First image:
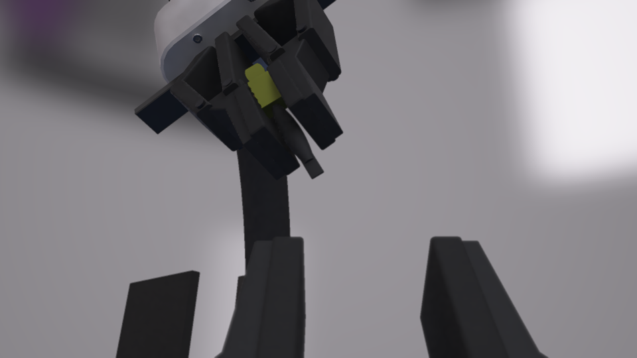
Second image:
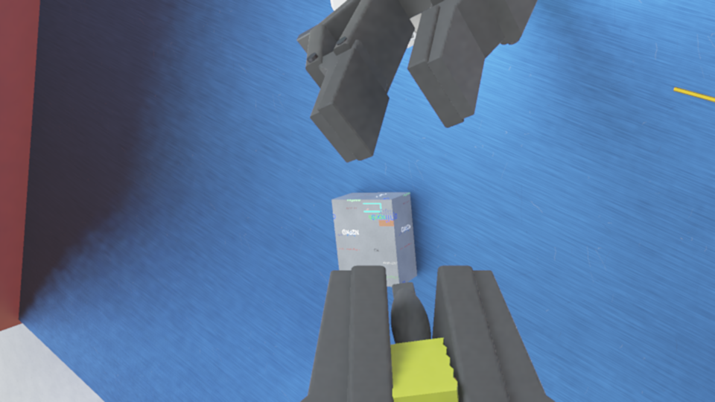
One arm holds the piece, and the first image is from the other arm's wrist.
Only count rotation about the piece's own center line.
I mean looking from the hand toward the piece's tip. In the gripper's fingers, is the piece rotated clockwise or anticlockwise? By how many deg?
Anticlockwise, 7.9 degrees
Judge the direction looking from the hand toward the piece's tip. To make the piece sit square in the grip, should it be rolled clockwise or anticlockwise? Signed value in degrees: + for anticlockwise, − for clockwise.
-7.9
